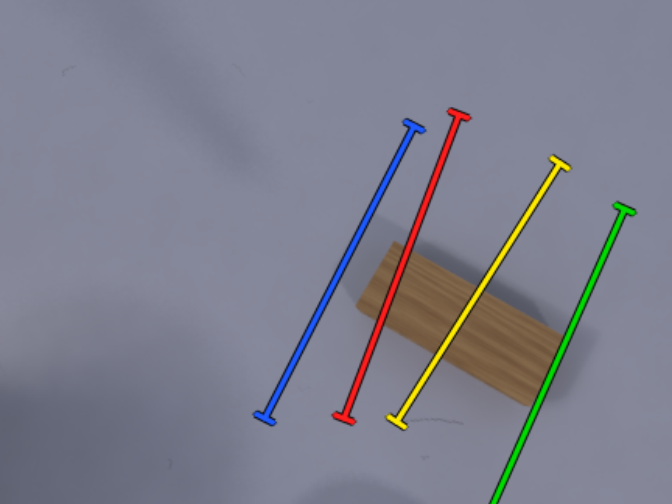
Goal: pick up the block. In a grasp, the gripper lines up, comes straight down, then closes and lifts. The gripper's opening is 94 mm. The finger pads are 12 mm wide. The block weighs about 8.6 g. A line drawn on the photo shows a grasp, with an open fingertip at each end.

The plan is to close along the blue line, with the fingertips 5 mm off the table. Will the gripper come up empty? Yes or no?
Yes
